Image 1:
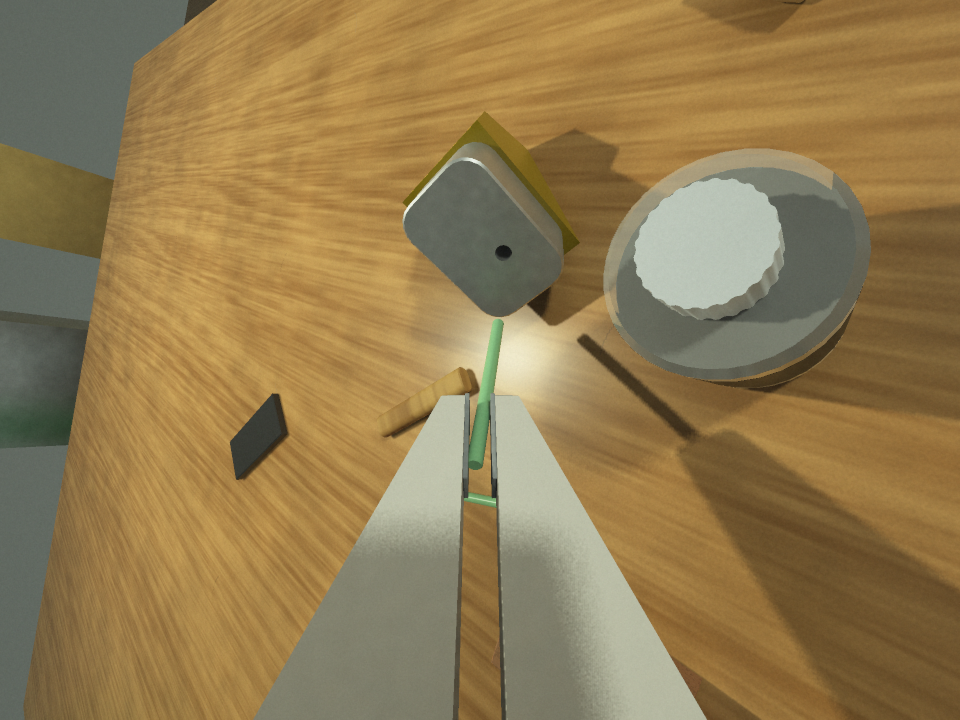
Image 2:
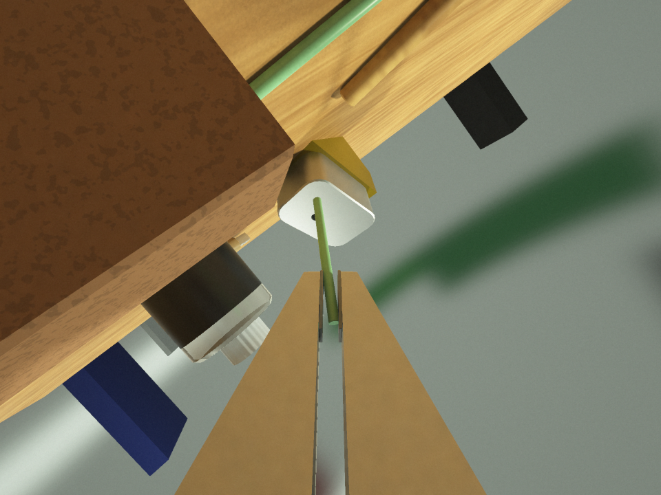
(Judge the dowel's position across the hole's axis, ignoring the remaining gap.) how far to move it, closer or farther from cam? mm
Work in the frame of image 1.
closer, 21.7 mm
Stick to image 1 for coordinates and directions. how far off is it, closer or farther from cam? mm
farther, 21.7 mm
